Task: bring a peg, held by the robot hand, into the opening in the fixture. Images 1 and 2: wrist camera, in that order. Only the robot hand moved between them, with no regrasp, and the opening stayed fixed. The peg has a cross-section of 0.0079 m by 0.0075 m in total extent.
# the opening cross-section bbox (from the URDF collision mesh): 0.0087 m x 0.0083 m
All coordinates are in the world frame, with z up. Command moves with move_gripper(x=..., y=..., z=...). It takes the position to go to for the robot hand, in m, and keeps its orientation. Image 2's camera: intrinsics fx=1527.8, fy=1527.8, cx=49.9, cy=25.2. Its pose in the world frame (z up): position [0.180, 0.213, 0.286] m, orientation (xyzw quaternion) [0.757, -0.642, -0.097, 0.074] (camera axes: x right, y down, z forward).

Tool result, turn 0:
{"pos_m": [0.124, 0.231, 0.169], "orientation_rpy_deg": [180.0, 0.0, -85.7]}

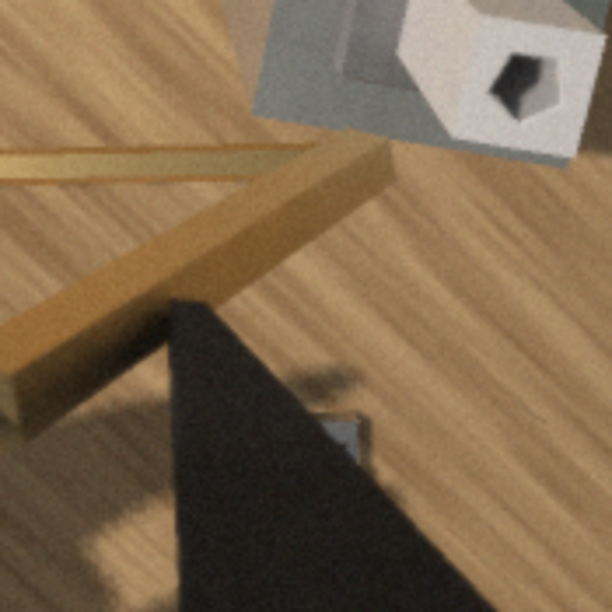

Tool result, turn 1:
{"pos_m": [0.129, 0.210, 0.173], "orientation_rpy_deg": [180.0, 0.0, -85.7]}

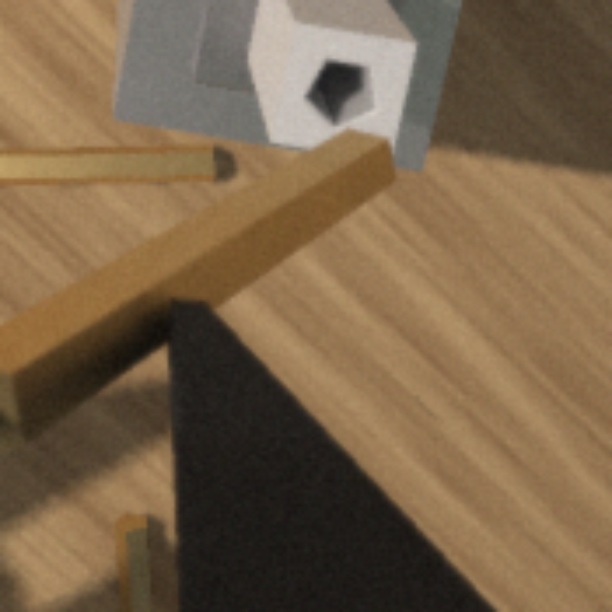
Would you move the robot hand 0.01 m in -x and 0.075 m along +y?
move_gripper(x=0.119, y=0.285, z=0.173)

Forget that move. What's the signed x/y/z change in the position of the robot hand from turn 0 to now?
[0.005, -0.021, 0.004]
